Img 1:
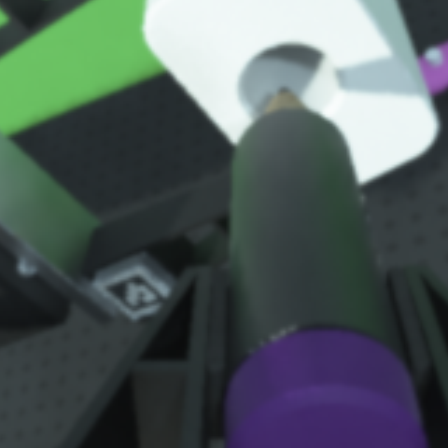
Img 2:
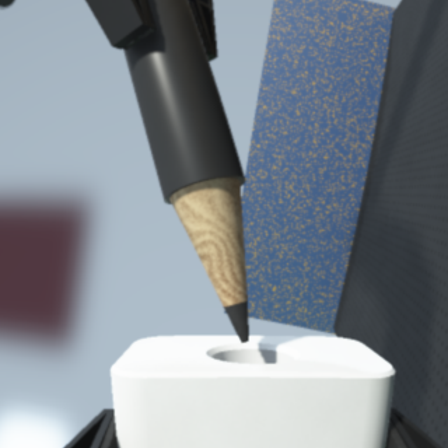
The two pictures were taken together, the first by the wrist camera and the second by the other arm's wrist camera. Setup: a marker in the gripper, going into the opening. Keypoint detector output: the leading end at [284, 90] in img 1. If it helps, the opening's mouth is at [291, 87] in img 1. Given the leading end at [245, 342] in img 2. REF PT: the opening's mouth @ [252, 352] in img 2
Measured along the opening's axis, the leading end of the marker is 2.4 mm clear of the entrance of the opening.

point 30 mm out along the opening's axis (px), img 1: [306, 194]
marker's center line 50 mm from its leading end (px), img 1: [298, 214]
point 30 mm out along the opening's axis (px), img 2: [254, 209]
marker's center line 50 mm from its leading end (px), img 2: [185, 122]
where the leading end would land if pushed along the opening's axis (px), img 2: [245, 353]
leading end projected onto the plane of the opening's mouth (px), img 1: [283, 83]
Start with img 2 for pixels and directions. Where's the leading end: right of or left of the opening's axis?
left
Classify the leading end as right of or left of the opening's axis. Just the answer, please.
left
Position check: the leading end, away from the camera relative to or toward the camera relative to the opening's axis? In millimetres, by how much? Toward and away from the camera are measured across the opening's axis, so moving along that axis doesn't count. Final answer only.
toward, 1 mm
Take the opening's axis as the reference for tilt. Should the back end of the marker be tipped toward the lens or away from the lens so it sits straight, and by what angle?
Toward the lens, 6°
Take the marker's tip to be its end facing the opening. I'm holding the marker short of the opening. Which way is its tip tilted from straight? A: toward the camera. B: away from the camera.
A
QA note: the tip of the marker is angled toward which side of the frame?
Right
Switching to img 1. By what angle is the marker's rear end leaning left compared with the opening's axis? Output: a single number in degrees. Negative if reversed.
0
